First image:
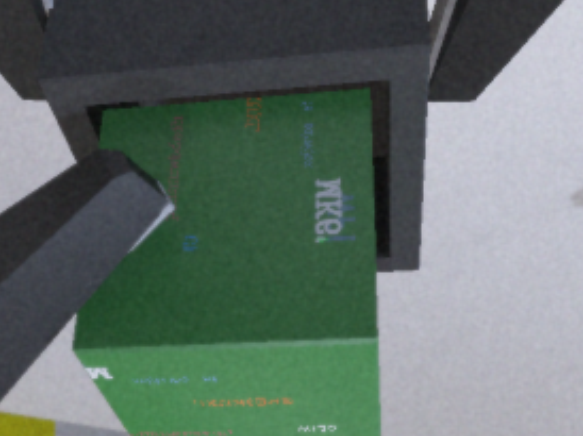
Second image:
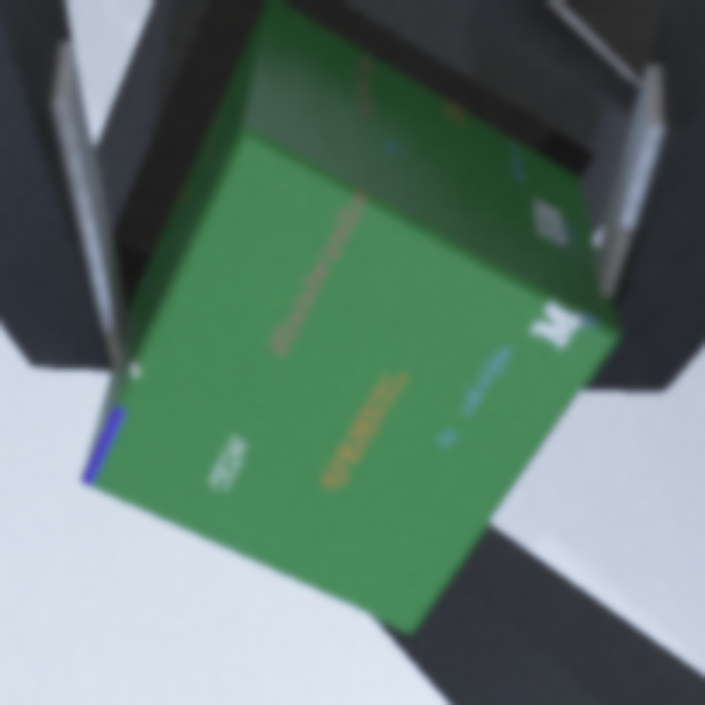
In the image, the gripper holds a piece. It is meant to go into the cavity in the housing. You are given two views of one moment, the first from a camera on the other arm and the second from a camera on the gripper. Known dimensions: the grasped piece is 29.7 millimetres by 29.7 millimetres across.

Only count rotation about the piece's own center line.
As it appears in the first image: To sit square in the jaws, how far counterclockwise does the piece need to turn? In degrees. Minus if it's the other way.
26
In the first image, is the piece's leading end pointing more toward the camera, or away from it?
away
